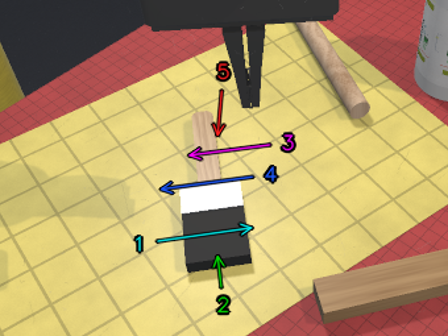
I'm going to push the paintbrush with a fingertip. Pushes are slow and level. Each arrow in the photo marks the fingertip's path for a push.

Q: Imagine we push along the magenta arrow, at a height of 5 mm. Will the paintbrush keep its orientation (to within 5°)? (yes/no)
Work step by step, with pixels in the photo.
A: The push goes from (269, 144) to (189, 155).
In the photo, it goes mostly left.
The center of mass is at (211, 196).
The push's line passes above the center of mass.
Pushing left, above the center of mass, turns it counterclockwise.
Answer: no
